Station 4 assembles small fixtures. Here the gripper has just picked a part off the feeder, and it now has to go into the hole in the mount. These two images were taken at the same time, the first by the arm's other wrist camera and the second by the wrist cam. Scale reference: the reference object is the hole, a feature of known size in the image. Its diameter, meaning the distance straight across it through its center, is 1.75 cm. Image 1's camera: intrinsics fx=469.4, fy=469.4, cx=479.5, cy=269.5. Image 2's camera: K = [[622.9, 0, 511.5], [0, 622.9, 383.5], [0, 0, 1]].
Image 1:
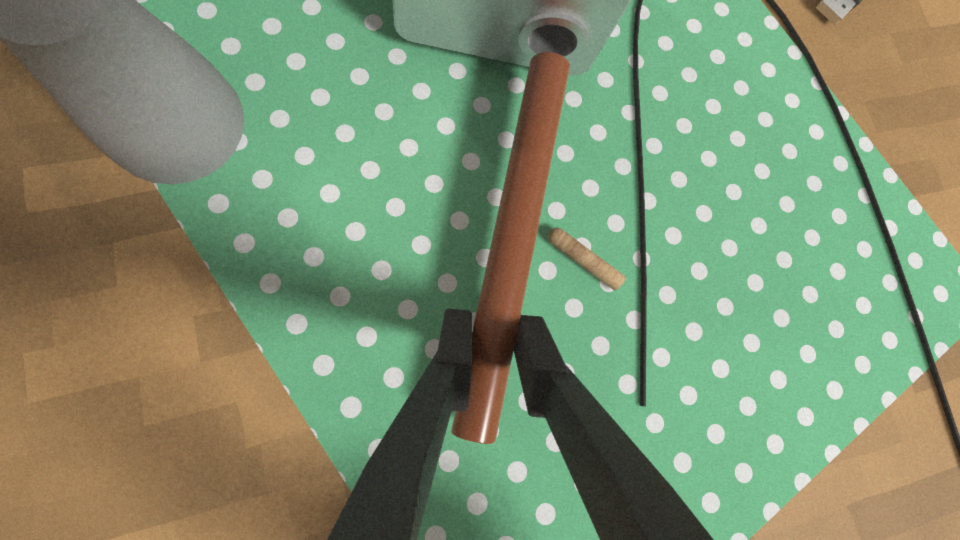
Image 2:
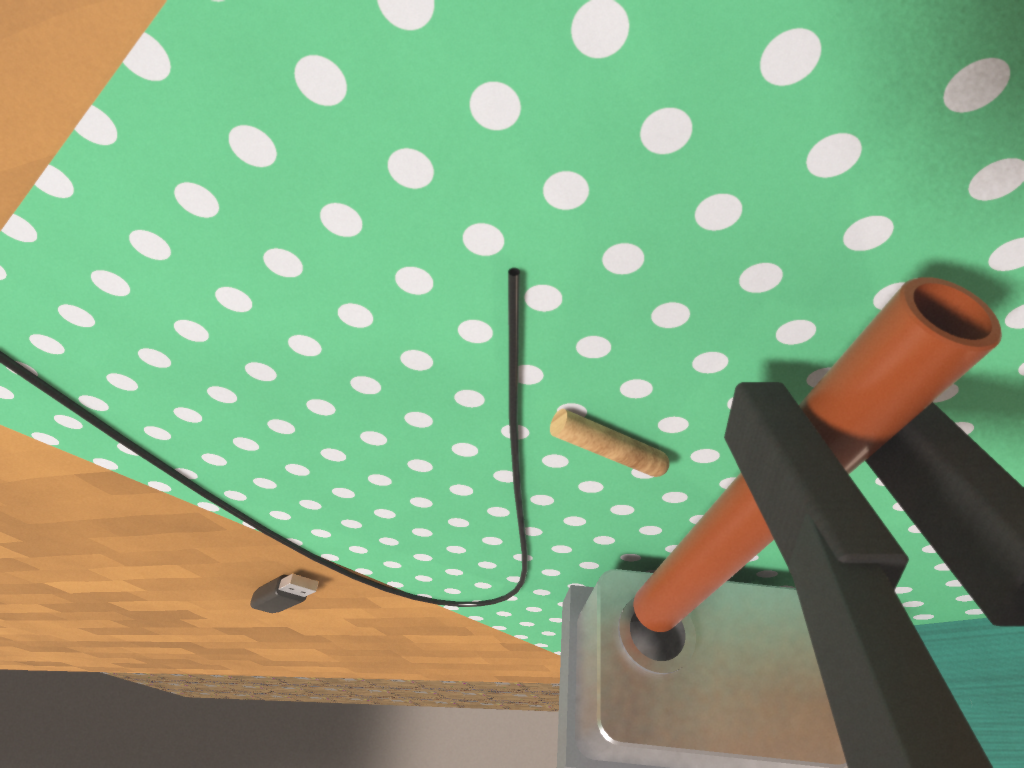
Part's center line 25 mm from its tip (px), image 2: (685,579)

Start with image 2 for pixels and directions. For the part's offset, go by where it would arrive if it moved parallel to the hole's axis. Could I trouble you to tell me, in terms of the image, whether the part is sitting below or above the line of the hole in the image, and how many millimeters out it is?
Above, 5.8 mm

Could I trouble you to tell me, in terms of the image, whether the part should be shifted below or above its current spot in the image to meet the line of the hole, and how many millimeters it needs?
Below, 5.8 mm
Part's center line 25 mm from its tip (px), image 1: (537,127)
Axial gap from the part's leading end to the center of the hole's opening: 5.0 mm
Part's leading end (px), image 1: (550,65)

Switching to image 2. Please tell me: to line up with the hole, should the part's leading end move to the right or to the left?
Right

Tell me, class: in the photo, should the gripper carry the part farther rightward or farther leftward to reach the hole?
It should carry it farther rightward.
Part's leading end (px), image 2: (656,607)

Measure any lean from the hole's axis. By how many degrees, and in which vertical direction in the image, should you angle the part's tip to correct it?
2° up

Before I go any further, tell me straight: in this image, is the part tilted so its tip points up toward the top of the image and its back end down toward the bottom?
No
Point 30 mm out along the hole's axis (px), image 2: (686,602)
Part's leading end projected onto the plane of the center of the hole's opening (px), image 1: (551,53)
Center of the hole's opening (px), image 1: (552,42)
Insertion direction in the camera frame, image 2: [-0.07, 0.58, 0.81]
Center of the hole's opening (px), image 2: (657,631)

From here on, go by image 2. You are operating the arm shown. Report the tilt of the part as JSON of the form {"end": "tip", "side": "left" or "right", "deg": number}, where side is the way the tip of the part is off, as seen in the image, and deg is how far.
{"end": "tip", "side": "left", "deg": 4}

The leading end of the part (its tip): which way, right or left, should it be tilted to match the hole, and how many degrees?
Right, 4°
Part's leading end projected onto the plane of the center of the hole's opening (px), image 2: (652,612)
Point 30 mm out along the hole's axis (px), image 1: (542,119)

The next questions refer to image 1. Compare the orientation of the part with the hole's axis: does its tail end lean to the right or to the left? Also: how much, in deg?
4° left

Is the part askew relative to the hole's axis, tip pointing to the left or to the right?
Right
